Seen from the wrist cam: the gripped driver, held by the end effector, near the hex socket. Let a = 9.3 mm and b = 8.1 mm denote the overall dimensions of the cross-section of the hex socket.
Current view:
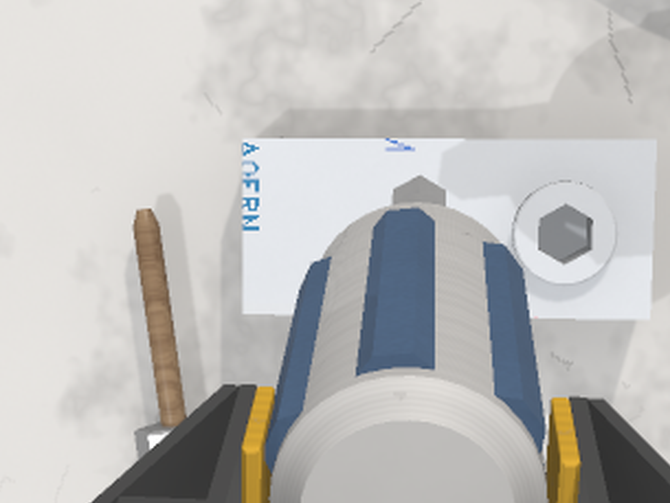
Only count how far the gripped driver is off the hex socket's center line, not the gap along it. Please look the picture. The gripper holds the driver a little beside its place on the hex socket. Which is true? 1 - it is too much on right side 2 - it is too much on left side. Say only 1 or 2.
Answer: 2

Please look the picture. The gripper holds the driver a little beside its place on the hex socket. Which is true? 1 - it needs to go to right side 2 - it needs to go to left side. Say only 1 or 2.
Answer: 1

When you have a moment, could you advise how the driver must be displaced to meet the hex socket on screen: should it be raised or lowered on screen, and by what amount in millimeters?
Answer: Lowered, 5.0 mm

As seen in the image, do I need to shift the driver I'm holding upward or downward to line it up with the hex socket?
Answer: downward

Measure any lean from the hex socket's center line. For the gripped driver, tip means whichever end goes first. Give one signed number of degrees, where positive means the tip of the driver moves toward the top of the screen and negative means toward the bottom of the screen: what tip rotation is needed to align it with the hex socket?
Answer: -14

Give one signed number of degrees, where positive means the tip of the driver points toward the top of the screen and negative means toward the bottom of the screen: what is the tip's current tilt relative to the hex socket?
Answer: 14

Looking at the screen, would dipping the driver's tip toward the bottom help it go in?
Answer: Yes
